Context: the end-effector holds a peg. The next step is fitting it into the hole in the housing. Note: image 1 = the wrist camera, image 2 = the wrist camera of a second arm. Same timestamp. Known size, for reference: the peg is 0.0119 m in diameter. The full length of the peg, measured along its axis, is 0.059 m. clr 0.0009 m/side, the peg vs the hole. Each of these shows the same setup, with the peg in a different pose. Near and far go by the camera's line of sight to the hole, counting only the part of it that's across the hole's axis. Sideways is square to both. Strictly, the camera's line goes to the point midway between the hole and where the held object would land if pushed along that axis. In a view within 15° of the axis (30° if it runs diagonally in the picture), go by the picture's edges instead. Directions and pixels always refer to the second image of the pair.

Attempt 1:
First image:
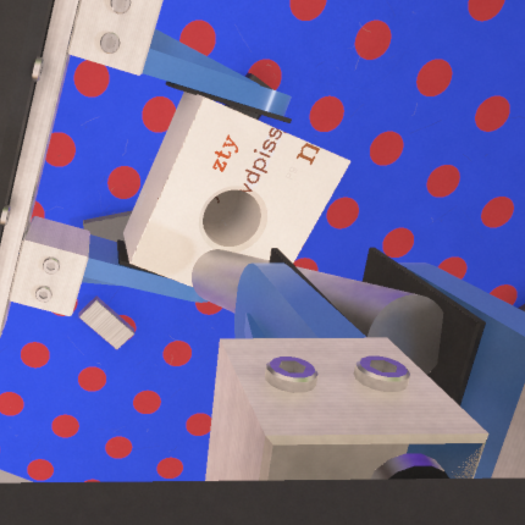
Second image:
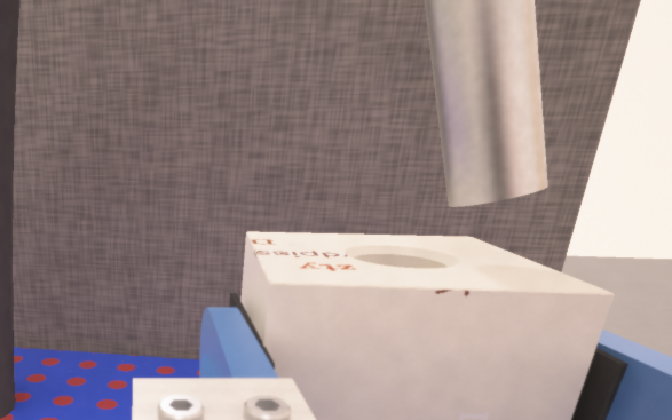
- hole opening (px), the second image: [400, 255]
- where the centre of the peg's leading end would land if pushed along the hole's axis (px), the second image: [480, 259]
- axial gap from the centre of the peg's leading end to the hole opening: 9.2 mm

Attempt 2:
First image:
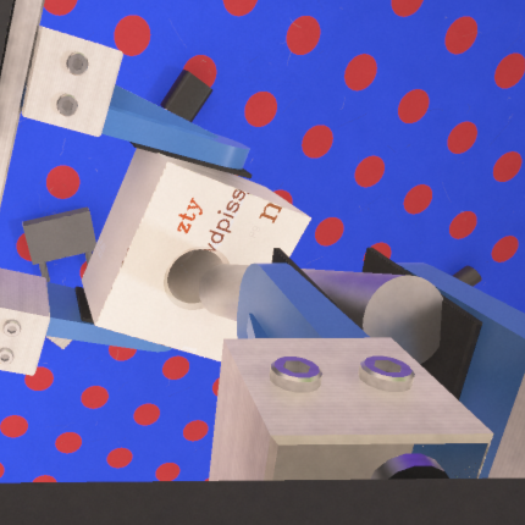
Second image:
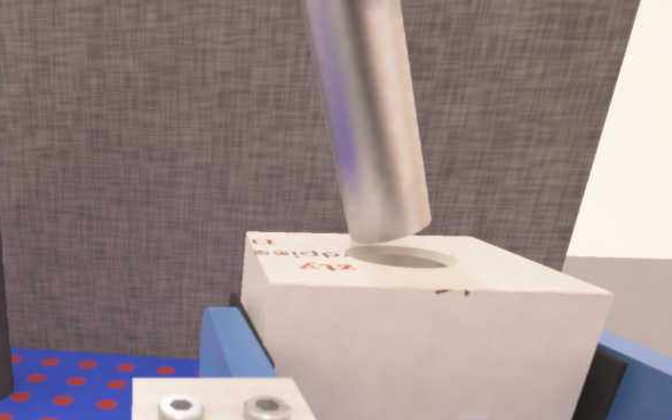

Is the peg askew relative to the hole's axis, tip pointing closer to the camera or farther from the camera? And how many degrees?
farther, 13°

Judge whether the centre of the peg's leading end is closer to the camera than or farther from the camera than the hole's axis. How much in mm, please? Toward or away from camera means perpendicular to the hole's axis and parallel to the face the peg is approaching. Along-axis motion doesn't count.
farther, 4.9 mm
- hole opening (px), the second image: [400, 255]
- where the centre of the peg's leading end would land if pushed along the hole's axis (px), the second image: [385, 248]
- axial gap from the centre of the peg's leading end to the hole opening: 3.4 mm

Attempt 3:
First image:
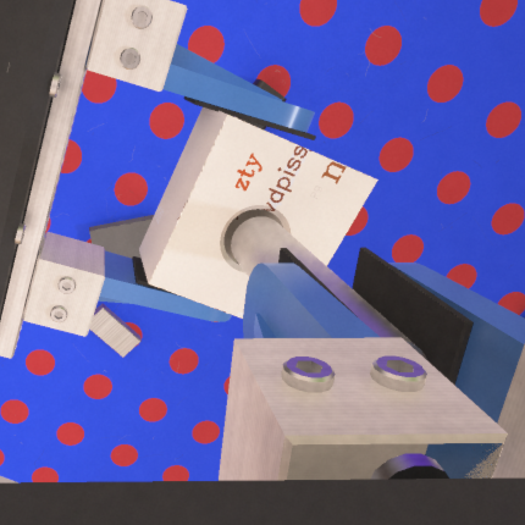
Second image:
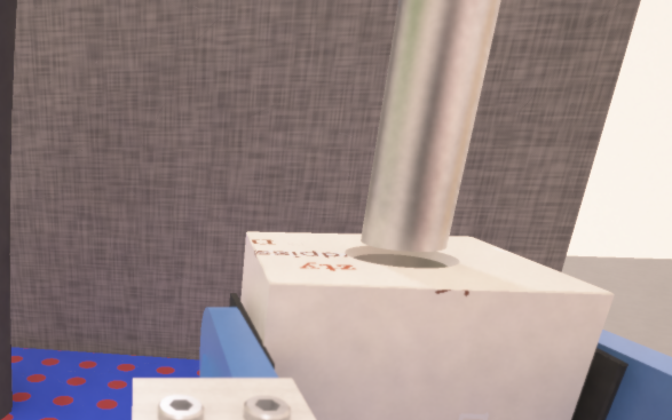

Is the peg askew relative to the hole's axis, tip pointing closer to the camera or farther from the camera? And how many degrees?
0°

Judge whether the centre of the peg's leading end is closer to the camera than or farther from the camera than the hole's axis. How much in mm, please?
0.0 mm
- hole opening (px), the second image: [400, 255]
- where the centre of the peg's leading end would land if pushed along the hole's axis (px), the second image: [400, 255]
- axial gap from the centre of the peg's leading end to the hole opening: 1.9 mm

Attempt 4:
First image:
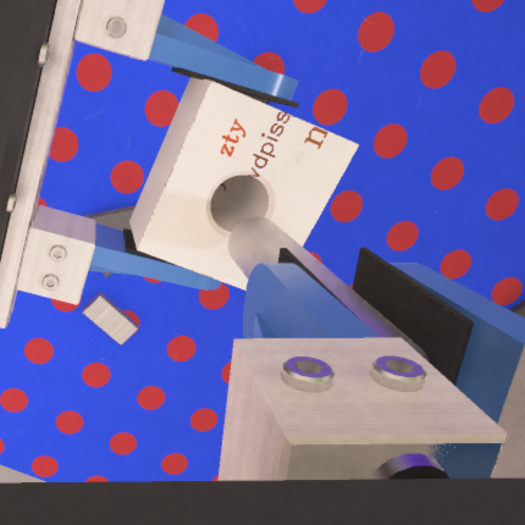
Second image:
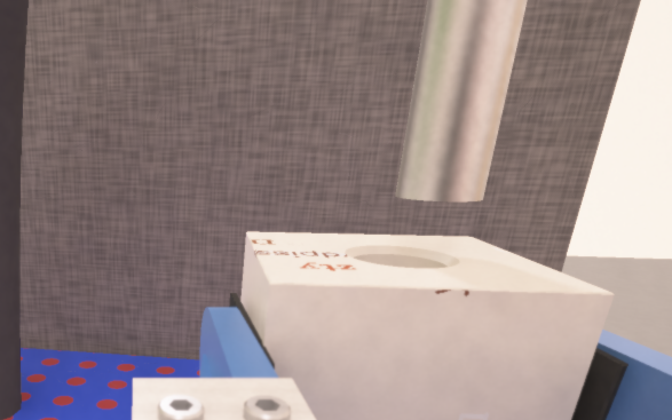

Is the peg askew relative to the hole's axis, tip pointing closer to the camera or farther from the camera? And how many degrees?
closer, 1°

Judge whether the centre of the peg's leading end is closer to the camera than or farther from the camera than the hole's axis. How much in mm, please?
farther, 5.5 mm
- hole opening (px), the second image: [400, 255]
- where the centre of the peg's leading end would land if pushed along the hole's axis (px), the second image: [426, 251]
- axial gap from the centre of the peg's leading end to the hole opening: 8.3 mm
